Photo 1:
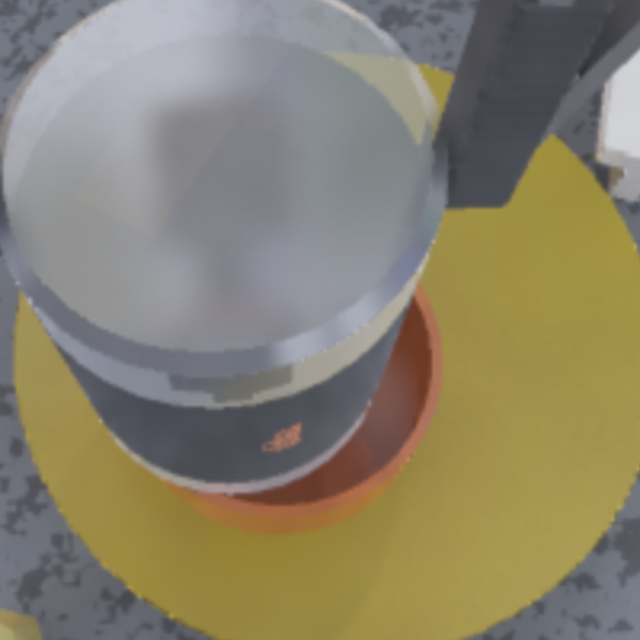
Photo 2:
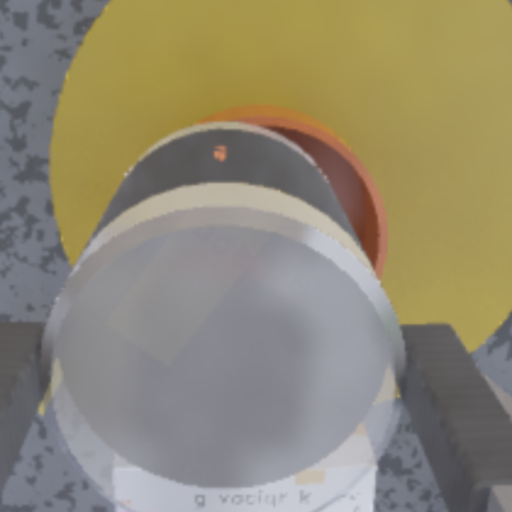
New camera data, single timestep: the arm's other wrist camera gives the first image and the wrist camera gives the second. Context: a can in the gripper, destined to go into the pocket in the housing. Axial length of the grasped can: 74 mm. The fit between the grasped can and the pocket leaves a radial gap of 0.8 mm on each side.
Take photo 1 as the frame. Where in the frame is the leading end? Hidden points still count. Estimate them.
[233, 351]
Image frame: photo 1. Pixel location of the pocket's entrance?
[281, 357]
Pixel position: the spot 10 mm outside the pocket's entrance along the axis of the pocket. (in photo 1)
[283, 339]
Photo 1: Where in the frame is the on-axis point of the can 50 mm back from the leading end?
[223, 237]
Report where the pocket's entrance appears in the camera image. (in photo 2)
[262, 243]
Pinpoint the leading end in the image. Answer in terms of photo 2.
[225, 235]
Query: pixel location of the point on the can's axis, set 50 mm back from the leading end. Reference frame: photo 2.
[223, 323]
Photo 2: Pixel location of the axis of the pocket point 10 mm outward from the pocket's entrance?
[264, 256]
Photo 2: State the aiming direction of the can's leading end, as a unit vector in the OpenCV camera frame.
[-0.02, -0.26, 0.97]
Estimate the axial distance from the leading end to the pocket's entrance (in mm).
0.4 mm
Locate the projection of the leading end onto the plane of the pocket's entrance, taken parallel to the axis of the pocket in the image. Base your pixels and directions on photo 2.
[225, 234]
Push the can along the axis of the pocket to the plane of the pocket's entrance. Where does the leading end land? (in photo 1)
[233, 352]
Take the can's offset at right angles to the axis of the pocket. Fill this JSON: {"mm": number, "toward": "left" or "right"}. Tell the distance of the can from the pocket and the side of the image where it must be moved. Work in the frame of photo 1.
{"mm": 8.1, "toward": "right"}
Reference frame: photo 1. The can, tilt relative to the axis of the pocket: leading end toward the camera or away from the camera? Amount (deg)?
away, 1°
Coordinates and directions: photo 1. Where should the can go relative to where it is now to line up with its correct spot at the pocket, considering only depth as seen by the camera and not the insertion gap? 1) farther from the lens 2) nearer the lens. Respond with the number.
2
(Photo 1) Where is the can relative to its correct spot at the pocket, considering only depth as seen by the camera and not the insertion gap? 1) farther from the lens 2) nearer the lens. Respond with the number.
1
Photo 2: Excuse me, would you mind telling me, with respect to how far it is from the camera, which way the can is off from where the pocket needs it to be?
Too near the camera
